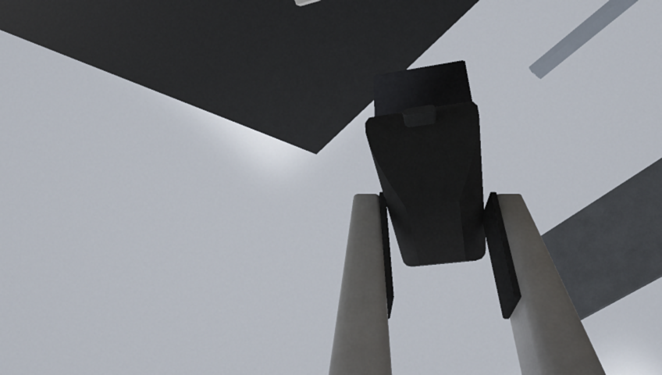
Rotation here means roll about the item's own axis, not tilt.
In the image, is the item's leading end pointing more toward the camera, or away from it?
away
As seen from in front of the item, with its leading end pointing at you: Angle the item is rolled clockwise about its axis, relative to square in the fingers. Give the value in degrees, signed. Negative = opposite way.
+14
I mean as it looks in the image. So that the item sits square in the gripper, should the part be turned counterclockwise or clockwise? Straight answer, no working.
clockwise
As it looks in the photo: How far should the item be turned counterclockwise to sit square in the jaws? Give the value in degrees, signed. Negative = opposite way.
-14
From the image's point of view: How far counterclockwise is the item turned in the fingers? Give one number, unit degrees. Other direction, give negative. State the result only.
+14
